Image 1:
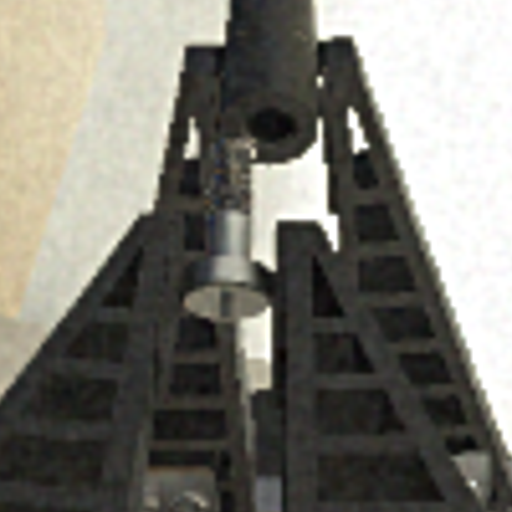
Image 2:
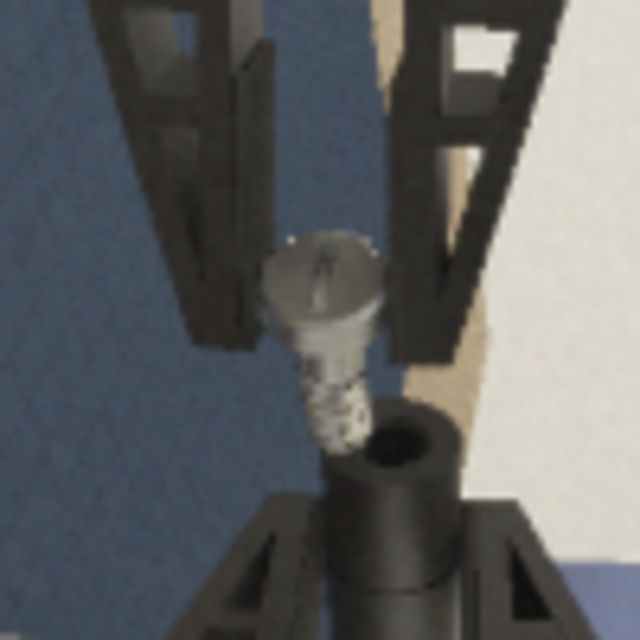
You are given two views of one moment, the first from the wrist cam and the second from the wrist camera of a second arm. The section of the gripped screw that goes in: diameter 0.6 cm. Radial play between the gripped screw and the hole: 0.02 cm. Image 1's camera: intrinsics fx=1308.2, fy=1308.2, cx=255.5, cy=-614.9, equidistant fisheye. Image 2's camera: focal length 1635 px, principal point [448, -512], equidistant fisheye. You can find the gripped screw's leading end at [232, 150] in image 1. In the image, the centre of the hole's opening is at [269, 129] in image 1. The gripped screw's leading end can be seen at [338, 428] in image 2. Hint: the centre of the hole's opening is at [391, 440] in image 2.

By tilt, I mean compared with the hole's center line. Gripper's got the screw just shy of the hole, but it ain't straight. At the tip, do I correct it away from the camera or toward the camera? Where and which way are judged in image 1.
Away
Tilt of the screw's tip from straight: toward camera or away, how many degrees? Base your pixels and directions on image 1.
Toward, 15°
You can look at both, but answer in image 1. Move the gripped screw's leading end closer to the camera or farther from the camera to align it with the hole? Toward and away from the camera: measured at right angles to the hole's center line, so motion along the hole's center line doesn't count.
Closer
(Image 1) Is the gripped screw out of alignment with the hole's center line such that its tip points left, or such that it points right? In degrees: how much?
1° left
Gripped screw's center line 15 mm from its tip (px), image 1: [229, 244]
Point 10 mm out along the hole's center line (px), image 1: [268, 177]
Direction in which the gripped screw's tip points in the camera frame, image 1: [0.02, -0.40, 0.92]
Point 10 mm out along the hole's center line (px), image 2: [390, 362]
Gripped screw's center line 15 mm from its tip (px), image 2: [328, 337]
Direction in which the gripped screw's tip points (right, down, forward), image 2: [0.01, 0.92, 0.40]
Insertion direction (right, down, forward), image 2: [-0.01, 0.99, 0.14]
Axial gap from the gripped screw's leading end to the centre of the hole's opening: 3 mm
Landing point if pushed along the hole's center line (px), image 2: [339, 448]
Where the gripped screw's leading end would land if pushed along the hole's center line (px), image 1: [233, 138]
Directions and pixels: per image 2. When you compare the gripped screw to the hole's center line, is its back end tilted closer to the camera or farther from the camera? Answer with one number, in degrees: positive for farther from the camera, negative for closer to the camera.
-15
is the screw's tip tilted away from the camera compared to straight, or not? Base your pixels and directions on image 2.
yes
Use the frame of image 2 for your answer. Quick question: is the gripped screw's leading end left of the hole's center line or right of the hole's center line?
Left
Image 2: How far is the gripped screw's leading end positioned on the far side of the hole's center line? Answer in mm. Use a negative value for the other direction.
-1
